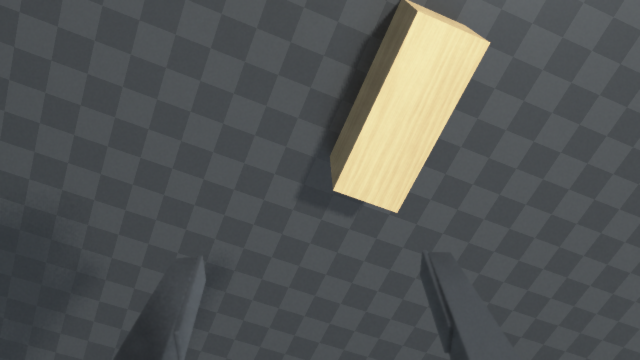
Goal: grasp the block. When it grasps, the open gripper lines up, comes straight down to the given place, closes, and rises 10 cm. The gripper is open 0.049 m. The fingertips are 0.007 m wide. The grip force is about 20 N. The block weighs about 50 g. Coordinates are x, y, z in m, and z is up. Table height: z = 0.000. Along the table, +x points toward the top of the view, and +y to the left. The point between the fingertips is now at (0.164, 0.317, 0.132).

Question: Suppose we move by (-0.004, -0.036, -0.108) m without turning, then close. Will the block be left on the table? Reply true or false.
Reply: false
